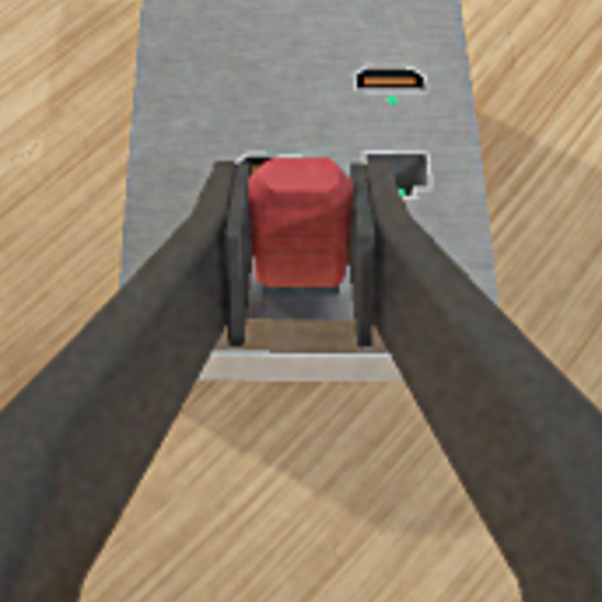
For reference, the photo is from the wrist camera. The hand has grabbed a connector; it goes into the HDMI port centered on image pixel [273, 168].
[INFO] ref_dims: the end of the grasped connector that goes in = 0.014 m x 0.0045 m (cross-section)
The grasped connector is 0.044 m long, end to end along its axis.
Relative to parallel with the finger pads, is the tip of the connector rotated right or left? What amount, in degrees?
0°

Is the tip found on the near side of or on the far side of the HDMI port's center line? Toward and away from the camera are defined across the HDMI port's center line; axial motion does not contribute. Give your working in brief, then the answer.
Tip at (300, 286), HDMI port at (273, 168)
Gap along the axis ≈ 1.9 mm
Pushed straight in, it lands at (299, 289)
Its miss has a component of 113.7 px to the near side
Scale that way ≈ 4.59 px/mm
Offset = 113.7 / 4.59 = 24.8 mm
Final answer: near side

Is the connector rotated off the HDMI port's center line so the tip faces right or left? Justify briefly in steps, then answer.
Tip at (300, 286)
30 mm back along its center line: (300, 215)
If it were straight, that would be at (318, 223)
The difference has a component of 18.8 px left
At about 6.13 px/mm, that's 18.8 / 6.13 = 3.1 mm
Its tail end leans asin(3.1 / 30) = 6° that way, so its tip points right
Final answer: right

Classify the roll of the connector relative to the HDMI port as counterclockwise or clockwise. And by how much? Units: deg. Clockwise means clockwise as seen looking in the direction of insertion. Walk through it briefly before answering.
Across its tip, its midline runs from (262, 285) to (338, 286)
Matched to the HDMI port, that would run from (262, 286) to (338, 285)
So it's rolled about 1° clockwise
Final answer: 1° clockwise

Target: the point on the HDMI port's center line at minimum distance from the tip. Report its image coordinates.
(274, 163)

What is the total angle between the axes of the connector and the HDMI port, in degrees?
6
